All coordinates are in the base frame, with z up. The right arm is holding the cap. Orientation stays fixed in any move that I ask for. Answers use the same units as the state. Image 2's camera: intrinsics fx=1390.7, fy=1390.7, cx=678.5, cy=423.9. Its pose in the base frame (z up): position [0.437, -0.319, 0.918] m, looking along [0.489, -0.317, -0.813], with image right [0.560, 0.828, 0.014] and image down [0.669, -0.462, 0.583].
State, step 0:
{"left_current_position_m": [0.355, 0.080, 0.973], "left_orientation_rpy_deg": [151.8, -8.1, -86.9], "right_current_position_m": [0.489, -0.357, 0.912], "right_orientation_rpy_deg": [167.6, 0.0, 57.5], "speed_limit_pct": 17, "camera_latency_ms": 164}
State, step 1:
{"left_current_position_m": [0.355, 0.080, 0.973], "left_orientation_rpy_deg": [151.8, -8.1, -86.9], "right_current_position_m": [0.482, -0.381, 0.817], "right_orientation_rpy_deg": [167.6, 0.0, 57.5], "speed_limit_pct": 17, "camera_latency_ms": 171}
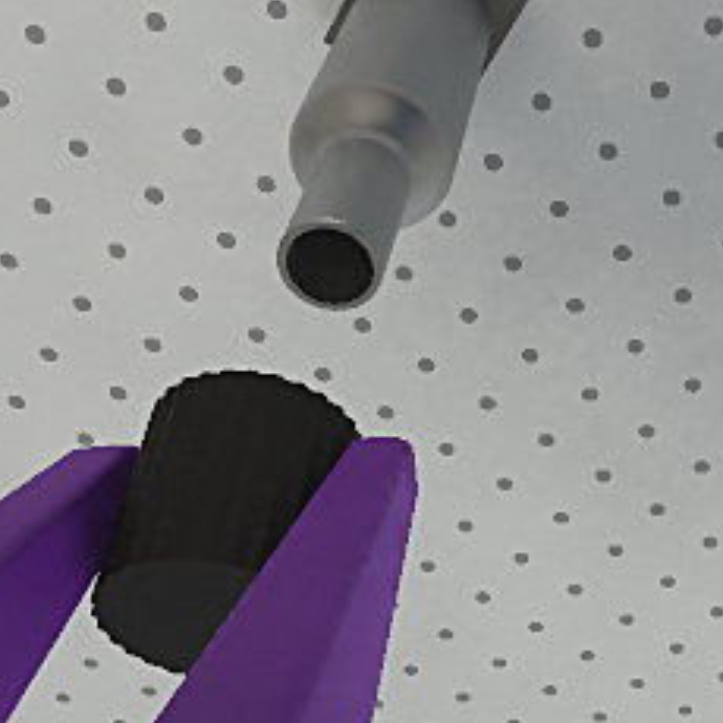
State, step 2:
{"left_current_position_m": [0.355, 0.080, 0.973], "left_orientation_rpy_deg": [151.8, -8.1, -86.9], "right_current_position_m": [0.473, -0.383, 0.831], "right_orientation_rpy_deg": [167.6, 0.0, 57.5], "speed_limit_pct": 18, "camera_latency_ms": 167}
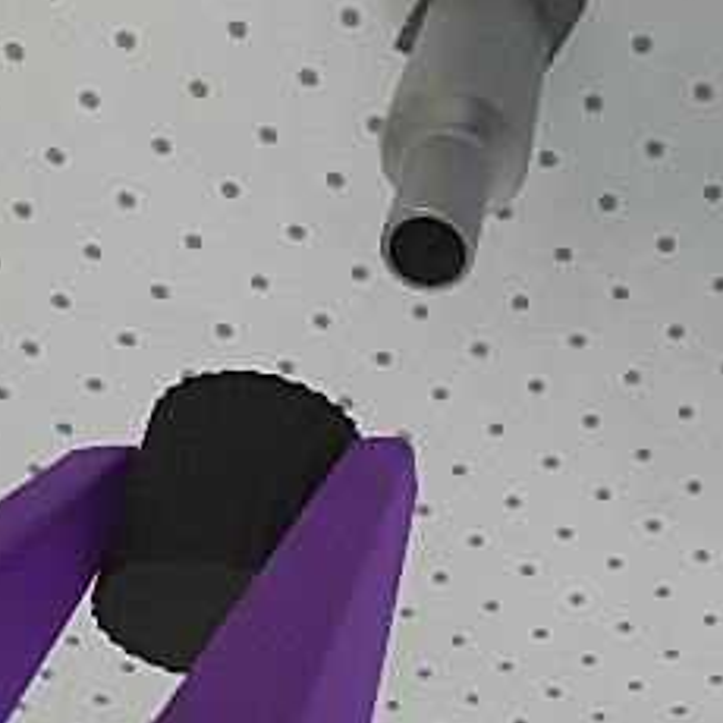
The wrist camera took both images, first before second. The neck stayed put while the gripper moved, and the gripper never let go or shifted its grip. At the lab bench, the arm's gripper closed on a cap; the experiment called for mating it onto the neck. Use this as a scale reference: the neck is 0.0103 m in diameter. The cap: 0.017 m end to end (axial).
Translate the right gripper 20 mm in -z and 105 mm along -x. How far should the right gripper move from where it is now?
[-0.105, 0.000, -0.020]
